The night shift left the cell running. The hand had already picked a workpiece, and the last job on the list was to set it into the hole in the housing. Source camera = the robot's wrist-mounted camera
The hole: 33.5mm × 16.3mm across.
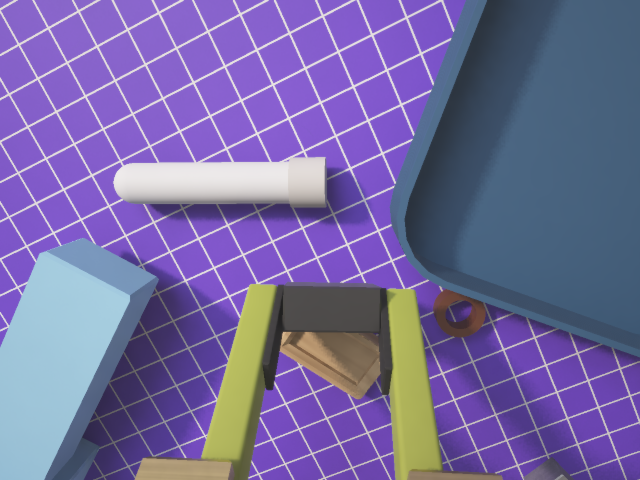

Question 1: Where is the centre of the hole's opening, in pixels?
(333, 352)

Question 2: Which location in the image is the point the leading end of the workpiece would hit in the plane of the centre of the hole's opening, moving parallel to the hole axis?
(330, 296)

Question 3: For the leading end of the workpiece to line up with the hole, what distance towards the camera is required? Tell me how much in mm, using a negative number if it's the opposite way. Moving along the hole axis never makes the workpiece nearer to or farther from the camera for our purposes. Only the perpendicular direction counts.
-23.3

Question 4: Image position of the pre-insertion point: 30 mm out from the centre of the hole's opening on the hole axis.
(330, 392)

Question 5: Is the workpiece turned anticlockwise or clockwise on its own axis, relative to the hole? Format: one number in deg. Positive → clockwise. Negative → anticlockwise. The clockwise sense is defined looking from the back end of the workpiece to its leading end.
-32.3

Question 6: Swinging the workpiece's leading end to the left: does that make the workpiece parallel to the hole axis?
no

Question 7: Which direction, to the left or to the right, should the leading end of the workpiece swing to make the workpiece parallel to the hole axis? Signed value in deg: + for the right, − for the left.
+3.3

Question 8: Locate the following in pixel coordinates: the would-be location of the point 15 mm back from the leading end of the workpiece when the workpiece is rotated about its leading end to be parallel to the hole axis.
(327, 317)

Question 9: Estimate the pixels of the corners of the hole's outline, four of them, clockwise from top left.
(310, 314), (379, 358), (356, 388), (288, 345)

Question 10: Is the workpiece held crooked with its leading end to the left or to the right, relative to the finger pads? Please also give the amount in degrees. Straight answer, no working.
4.3° left

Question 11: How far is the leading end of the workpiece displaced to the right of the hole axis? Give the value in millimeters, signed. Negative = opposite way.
-3.5

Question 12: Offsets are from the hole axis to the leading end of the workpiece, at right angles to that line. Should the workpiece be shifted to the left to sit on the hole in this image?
No

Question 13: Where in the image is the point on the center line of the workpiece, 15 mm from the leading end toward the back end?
(331, 306)

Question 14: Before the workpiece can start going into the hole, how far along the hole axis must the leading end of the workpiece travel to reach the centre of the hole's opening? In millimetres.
5.9 mm

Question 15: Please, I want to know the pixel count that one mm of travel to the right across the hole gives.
2.5

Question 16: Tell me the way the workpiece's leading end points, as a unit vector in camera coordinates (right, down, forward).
[-0.04, 0.05, 1.00]

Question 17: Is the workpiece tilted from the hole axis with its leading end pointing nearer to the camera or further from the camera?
further

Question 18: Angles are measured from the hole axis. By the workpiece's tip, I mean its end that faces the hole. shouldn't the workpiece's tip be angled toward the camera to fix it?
yes

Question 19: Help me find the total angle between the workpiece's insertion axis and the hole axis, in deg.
15.4
